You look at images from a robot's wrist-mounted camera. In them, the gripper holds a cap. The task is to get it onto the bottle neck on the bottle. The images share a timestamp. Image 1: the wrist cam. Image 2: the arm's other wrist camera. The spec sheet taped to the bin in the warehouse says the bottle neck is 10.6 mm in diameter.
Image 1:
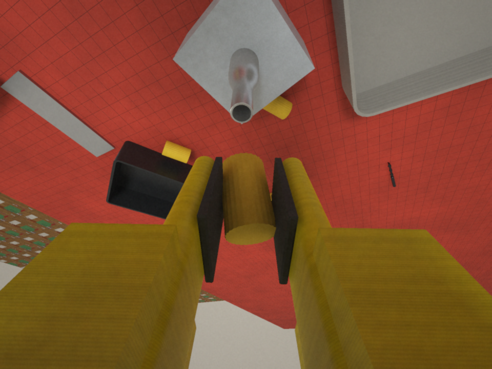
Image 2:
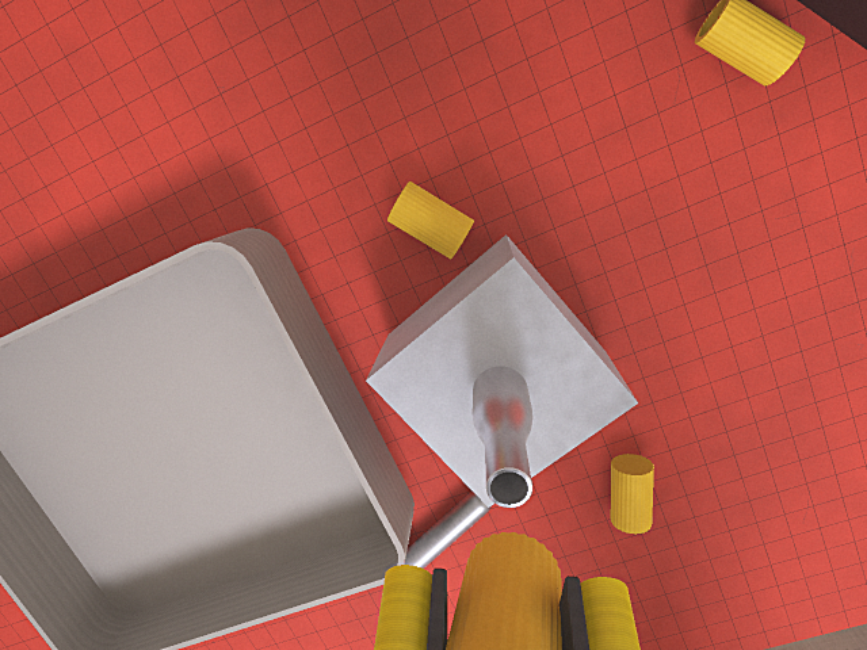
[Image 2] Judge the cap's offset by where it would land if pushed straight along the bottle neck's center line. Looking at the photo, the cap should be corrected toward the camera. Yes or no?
No
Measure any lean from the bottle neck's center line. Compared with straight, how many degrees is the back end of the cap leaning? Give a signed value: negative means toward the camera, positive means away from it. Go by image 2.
-5°
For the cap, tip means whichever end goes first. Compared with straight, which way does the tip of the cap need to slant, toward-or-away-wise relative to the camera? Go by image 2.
Toward the camera
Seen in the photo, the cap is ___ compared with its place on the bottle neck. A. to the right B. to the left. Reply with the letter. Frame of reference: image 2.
B
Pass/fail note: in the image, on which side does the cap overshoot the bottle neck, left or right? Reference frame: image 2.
Left
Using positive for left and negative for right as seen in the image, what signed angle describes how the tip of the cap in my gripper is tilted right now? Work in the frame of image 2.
-7°
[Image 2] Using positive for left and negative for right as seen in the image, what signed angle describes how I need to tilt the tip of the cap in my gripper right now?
7°
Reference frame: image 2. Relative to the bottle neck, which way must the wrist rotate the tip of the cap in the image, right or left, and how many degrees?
Left, 7 degrees
